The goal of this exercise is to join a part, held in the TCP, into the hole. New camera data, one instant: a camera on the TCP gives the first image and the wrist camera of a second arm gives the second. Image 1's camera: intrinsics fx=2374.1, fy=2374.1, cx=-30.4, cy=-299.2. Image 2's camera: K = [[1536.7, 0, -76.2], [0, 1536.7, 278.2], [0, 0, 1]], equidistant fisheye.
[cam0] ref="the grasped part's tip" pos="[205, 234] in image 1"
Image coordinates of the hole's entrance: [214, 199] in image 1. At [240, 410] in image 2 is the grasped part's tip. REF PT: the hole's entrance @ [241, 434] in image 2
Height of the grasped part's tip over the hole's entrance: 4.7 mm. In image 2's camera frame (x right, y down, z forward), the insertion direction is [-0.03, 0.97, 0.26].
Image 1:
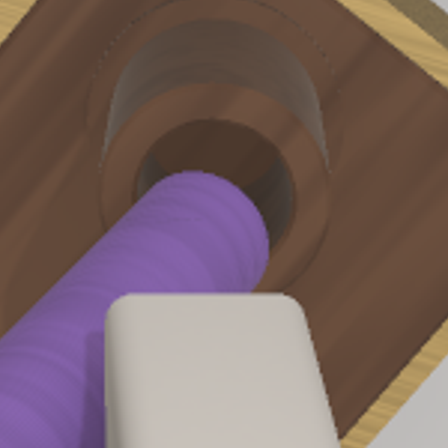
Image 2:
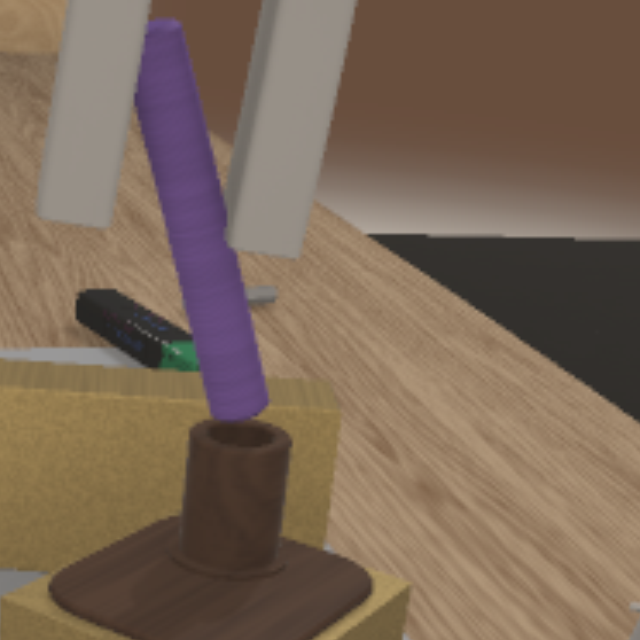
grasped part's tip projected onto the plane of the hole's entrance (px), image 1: [205, 215]

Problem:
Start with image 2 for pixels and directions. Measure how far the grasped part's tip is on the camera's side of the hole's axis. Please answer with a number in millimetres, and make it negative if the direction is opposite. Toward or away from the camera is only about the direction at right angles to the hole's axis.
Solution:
1.4
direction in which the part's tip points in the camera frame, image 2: [0.27, 0.92, 0.28]
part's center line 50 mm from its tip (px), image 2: [175, 136]
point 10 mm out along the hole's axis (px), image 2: [246, 379]
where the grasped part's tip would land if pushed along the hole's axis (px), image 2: [238, 436]

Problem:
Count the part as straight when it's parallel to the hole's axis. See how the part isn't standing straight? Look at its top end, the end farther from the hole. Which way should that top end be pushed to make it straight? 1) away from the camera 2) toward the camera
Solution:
1
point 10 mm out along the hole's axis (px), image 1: [213, 240]
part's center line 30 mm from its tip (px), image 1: [59, 398]
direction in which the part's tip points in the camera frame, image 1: [0.40, -0.15, 0.90]

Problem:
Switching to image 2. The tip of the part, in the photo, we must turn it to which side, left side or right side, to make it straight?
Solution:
left

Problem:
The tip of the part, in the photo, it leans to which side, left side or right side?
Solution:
right

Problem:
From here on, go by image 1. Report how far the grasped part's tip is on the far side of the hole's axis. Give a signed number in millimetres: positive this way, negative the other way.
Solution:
1.3
